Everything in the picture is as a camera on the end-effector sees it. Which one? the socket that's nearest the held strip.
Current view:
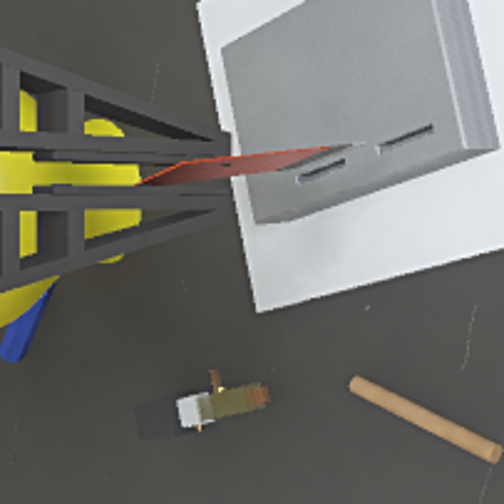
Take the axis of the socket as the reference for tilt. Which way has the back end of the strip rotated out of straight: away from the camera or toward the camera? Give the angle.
Toward the camera, 7°
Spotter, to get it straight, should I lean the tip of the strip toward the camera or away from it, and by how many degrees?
Toward the camera, 7°
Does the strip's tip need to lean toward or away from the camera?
It needs to lean toward the camera.
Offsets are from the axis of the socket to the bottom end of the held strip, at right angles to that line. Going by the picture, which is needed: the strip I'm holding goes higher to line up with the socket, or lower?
higher
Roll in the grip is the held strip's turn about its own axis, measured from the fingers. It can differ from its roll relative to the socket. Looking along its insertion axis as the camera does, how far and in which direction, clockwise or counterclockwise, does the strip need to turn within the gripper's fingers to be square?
It needs to turn 16° clockwise in the fingers.
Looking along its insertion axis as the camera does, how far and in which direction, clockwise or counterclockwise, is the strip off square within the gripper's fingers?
It's 16° counterclockwise off square in the fingers.
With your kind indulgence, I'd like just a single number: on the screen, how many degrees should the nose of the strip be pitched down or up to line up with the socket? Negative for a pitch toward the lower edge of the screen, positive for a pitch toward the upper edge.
-3°
